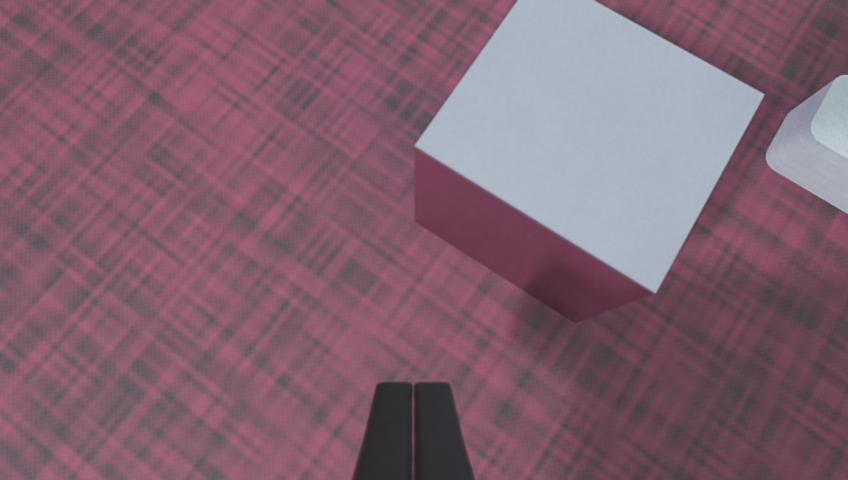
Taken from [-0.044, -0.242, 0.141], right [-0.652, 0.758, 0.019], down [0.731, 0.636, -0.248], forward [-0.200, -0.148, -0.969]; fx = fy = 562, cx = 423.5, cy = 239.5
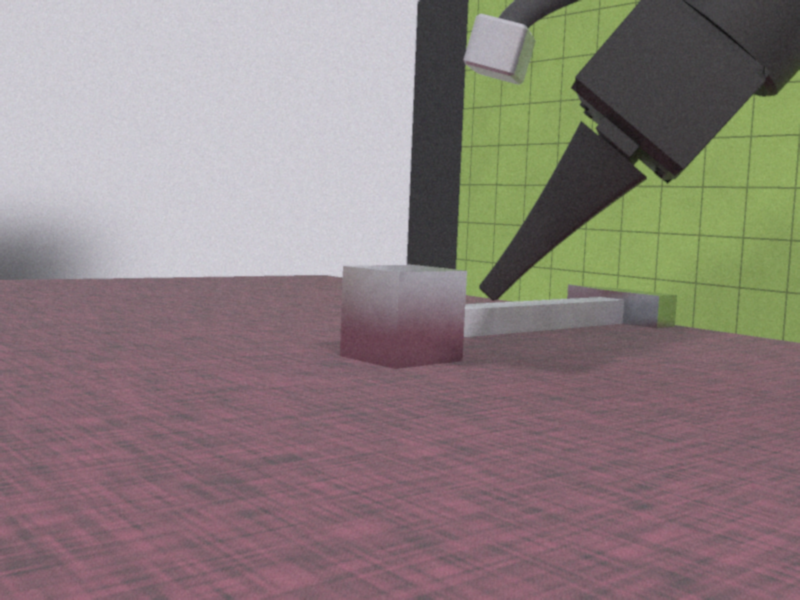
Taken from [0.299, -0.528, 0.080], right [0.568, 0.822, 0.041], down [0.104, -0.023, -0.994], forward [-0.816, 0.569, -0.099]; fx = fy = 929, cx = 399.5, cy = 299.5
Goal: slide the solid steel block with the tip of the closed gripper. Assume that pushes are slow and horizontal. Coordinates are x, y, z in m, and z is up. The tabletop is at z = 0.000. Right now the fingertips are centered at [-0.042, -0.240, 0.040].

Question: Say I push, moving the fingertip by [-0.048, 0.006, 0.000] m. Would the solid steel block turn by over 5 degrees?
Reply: Yes.
